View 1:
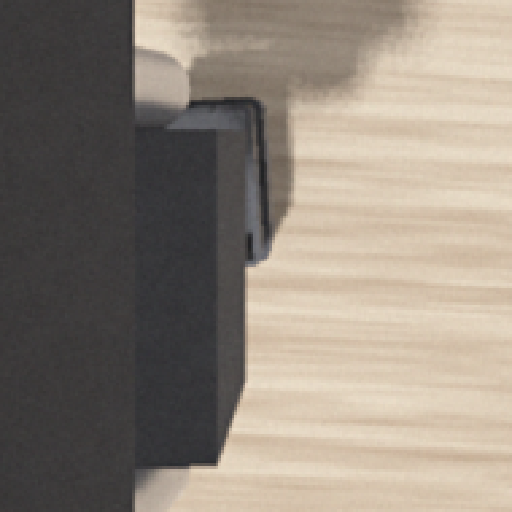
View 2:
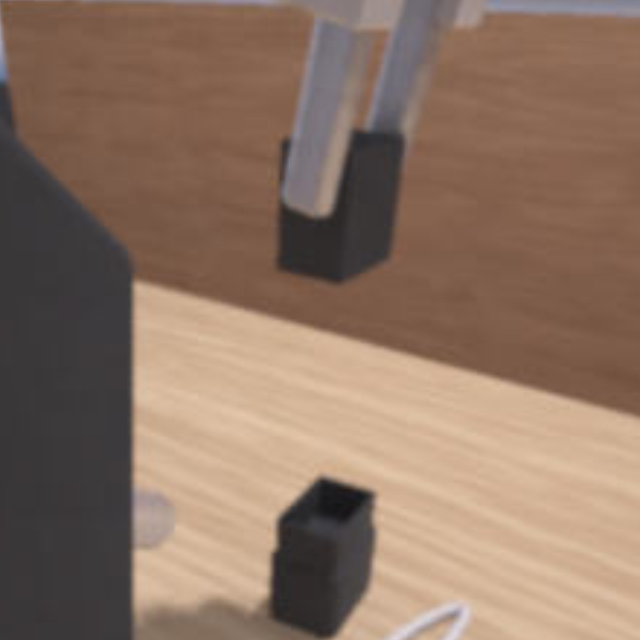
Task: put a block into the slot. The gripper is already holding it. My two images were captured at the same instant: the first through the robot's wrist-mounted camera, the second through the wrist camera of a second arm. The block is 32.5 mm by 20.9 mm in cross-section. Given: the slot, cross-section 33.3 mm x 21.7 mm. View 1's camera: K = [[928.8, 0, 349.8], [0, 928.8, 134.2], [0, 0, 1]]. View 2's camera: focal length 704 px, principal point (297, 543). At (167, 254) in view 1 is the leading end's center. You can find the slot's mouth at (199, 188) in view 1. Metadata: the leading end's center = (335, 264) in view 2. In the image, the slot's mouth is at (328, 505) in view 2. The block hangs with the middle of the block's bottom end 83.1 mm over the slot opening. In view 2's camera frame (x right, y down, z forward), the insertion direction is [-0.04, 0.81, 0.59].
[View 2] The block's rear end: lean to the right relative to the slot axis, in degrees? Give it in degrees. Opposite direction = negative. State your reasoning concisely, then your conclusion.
Leading end at (335, 264)
20 mm back along its center line: (341, 190)
If it were straight, that would be at (340, 190)
The difference has a component of 1.1 px to the right
At about 3.57 px/mm, that's 1.1 / 3.57 = 0.3 mm
Its rear end leans asin(0.3 / 20) = 1° that way, so its leading end points to the left
So: 1

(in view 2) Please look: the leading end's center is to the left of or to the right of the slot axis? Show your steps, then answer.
Leading end at (335, 264), slot at (328, 505)
Gap along the axis ≈ 83.1 mm
Pushed straight in, it lands at (319, 499)
Its miss has a component of 9.1 px to the left
Scale that way ≈ 2.74 px/mm
Offset = 9.1 / 2.74 = 3.3 mm
So: left

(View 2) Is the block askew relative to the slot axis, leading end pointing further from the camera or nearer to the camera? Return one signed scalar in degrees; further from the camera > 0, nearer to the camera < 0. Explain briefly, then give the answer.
If it were straight, the block would be seen about 75° from end-on
It's seen about 73° from end-on
Its rear end leans 75 - 73 = 2° nearer to the camera, so its leading end points further from the camera
So: 2

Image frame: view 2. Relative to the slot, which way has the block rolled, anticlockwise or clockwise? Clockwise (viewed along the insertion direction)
clockwise

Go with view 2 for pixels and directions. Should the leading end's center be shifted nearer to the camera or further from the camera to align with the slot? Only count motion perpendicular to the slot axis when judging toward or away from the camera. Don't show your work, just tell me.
nearer

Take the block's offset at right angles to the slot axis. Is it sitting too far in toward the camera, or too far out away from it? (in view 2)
Too far out away from it
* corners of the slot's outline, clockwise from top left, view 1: (144, 116), (244, 110), (254, 260), (155, 267)
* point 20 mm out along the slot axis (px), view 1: (189, 197)
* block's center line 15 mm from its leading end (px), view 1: (144, 271)
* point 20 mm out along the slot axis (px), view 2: (331, 457)
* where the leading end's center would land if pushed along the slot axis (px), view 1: (220, 196)

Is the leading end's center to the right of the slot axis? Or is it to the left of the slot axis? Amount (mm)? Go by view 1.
right, 4.6 mm

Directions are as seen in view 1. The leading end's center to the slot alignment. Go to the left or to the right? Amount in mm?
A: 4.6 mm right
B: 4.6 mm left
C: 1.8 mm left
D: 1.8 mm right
B
